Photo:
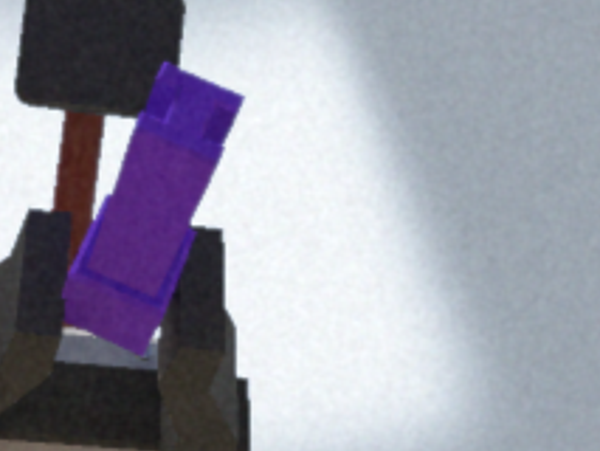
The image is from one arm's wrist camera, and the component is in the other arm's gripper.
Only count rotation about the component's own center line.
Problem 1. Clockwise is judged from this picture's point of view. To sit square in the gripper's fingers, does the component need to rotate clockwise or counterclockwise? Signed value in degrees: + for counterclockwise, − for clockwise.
19
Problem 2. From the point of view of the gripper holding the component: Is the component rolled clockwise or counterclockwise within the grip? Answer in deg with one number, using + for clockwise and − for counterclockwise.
-19
